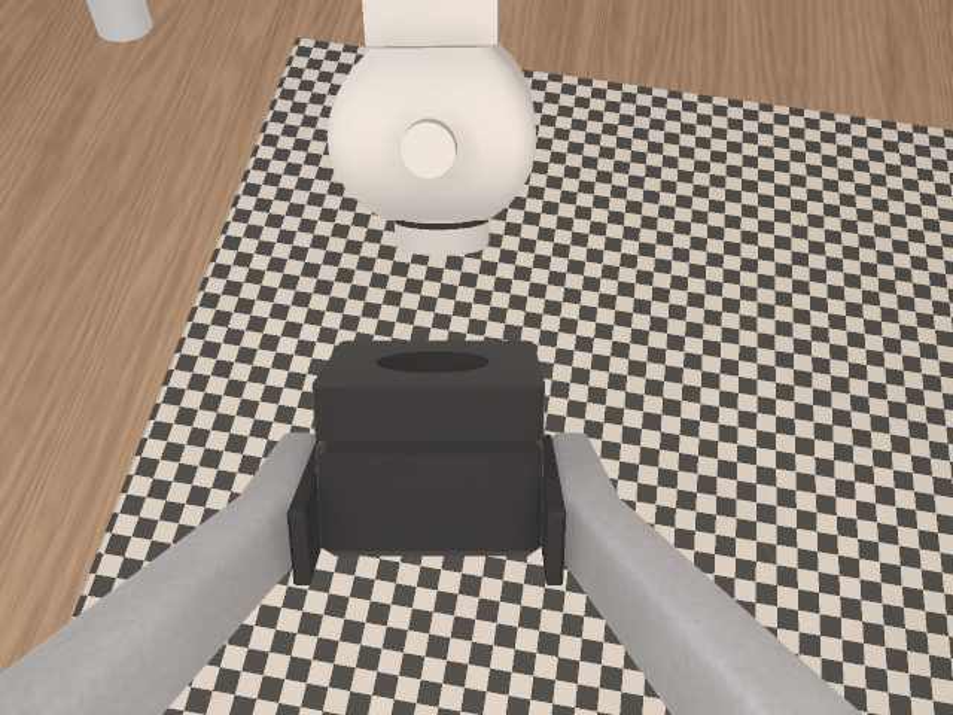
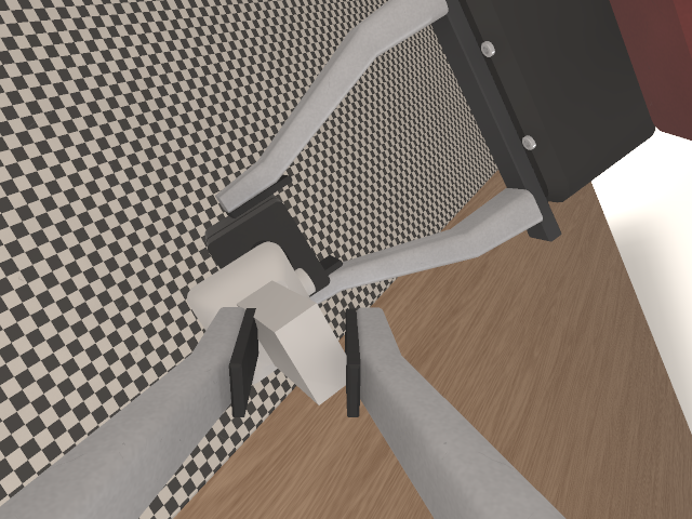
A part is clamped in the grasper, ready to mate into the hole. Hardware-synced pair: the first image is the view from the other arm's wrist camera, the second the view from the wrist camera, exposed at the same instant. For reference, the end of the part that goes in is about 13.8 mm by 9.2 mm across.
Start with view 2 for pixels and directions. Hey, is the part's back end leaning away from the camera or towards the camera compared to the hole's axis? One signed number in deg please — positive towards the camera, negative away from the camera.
1

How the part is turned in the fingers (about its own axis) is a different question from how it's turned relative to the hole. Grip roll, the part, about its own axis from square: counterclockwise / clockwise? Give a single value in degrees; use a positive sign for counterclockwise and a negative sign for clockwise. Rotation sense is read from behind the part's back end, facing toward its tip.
30

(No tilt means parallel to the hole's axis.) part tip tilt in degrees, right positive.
-12

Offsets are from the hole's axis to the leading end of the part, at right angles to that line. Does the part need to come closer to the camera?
Yes.

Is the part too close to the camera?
No.

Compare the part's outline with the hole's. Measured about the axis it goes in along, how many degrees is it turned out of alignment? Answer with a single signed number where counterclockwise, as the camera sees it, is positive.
-3 degrees

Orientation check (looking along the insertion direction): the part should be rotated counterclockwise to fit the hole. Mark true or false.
True

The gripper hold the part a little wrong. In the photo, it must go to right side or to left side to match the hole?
Right side

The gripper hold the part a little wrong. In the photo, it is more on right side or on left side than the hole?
Left side
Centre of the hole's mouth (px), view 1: (433, 361)
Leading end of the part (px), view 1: (442, 245)
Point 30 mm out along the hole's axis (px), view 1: (429, 136)
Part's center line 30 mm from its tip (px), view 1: (433, 26)
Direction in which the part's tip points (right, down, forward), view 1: [0.02, 0.89, 0.45]
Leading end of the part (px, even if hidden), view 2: (239, 299)
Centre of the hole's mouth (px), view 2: (270, 265)
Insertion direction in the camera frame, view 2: [-0.26, -0.23, 0.94]
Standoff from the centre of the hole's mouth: 14.5 mm
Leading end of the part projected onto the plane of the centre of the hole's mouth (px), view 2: (234, 284)
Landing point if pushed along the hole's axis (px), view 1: (443, 341)
